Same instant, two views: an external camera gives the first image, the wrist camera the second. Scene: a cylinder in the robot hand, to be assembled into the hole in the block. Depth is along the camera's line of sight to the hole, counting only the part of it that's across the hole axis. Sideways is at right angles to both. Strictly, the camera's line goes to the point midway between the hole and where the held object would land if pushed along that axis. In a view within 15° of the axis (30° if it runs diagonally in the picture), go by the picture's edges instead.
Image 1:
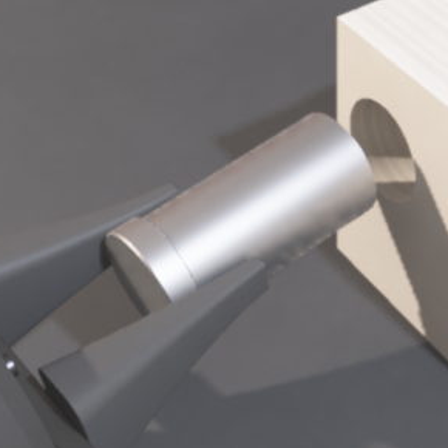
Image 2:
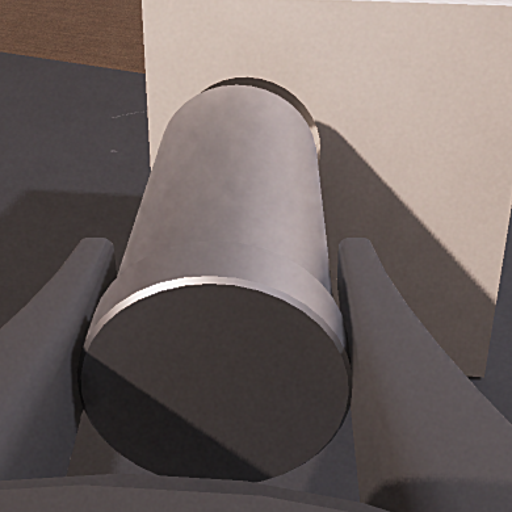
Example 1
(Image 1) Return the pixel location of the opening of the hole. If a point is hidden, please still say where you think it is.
(381, 150)
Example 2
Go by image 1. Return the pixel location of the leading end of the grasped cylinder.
(338, 162)
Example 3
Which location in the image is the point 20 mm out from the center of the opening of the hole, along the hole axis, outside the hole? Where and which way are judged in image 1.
(311, 182)
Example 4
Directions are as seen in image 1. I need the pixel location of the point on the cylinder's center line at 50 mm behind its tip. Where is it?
(167, 272)
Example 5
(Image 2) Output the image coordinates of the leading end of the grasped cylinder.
(238, 159)
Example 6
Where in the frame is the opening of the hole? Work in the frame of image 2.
(248, 148)
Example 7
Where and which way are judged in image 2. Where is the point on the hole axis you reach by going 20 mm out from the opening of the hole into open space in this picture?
(231, 189)
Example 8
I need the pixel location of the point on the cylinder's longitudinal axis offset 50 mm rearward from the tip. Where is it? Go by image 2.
(219, 350)
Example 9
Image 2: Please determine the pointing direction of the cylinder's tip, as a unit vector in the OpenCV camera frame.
[0.00, -0.49, 0.87]
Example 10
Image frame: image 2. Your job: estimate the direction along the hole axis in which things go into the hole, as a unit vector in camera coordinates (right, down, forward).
[0.10, -0.41, 0.91]
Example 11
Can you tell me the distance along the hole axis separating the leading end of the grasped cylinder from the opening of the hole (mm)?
12.3 mm
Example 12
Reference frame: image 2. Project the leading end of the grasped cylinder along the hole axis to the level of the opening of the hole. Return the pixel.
(248, 136)
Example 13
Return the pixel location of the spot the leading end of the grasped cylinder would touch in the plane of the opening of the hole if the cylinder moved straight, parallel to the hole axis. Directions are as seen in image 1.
(381, 143)
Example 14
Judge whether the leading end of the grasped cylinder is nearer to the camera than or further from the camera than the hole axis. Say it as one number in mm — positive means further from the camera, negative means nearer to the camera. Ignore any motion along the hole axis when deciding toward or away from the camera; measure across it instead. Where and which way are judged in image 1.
-1.7
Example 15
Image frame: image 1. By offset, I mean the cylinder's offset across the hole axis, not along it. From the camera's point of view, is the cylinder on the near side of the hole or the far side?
The near side.
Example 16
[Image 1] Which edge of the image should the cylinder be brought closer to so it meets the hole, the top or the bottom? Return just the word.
bottom
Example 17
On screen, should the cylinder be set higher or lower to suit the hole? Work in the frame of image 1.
lower
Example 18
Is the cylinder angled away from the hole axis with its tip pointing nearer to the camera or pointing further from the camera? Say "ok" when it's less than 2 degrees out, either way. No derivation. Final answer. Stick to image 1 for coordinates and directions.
ok
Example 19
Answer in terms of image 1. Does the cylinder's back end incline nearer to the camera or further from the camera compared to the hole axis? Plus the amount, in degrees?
nearer, 1 degree
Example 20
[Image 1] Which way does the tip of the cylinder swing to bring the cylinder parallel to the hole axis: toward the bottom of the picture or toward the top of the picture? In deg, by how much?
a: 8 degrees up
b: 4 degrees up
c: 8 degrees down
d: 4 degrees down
c
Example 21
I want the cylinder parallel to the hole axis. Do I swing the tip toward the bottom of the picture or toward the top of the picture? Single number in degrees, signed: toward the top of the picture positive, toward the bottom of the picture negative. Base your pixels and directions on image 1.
-8
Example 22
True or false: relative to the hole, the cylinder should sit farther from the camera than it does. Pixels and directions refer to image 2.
True
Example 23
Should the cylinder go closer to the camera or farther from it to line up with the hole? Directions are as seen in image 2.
Farther
